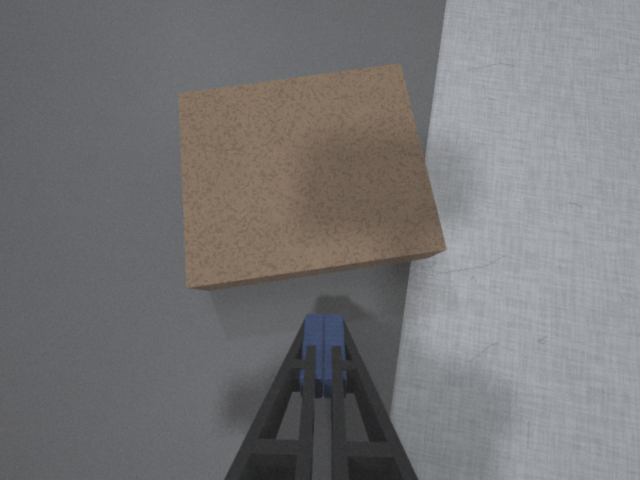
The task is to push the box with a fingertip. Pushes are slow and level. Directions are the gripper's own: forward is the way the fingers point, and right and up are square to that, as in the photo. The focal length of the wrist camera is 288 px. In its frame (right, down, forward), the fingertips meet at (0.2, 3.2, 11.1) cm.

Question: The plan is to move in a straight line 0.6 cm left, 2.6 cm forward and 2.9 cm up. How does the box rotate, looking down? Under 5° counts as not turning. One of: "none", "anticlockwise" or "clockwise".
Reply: none

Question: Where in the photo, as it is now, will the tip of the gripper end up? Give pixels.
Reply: (311, 227)

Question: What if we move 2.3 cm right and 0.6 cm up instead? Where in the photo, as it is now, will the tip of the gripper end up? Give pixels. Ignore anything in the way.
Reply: (387, 312)

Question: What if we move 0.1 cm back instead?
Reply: (324, 326)

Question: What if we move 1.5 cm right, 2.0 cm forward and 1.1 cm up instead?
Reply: (360, 271)

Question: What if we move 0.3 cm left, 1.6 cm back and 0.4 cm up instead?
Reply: (313, 348)

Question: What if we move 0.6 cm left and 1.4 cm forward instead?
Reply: (309, 299)
